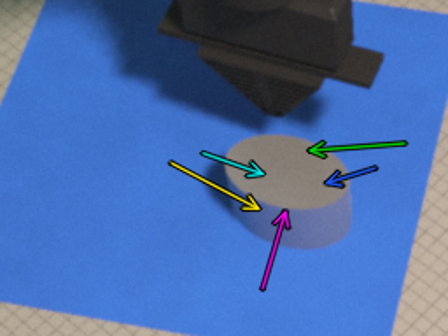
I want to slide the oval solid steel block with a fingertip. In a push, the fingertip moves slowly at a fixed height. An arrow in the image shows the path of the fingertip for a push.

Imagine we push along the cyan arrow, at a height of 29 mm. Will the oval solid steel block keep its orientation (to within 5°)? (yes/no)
yes
